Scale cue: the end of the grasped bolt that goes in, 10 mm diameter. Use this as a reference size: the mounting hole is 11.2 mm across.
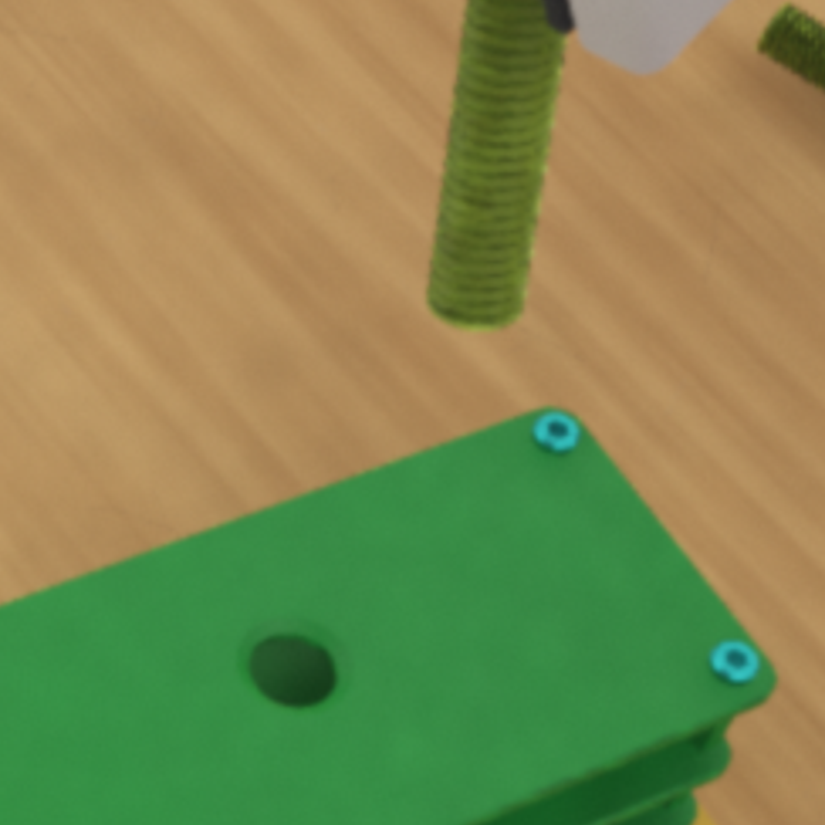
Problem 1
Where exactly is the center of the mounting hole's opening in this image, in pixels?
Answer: [295, 665]
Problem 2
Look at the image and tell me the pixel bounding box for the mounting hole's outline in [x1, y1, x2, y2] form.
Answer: [250, 628, 339, 702]
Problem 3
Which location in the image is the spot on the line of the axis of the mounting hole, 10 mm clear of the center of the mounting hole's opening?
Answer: [311, 617]
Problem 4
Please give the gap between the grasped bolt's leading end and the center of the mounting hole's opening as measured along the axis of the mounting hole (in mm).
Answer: 71
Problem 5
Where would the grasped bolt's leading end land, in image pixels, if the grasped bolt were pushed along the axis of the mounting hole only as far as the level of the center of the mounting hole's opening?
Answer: [330, 701]
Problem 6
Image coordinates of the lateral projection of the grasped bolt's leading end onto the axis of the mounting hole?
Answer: [429, 266]
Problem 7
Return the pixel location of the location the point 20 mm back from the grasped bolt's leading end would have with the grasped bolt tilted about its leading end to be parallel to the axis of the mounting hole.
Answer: [526, 161]
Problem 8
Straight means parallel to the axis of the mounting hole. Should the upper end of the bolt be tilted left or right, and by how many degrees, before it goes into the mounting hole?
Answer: Right, 10 degrees
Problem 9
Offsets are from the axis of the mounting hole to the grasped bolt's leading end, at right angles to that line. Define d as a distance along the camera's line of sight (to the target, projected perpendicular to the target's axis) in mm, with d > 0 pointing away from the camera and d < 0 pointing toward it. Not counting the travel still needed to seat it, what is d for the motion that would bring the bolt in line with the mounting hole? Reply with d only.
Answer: 3
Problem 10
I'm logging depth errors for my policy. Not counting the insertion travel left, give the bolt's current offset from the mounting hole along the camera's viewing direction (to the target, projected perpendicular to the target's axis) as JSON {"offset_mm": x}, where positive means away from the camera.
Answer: {"offset_mm": -3}
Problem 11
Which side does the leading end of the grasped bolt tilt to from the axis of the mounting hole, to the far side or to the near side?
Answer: near side
